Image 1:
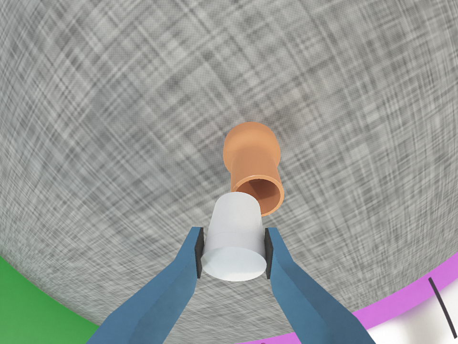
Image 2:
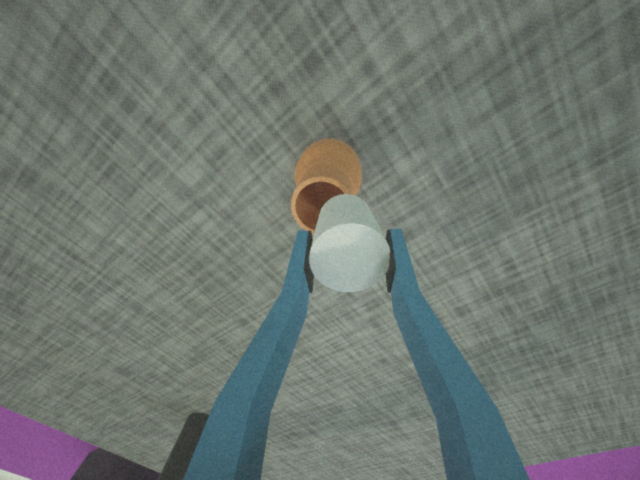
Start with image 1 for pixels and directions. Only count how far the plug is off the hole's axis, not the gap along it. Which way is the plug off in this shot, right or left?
It's off to the left.

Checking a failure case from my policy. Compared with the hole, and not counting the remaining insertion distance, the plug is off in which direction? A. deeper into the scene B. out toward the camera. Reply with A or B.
B

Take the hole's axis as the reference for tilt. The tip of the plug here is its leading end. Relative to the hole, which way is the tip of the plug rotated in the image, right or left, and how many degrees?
Right, 3 degrees
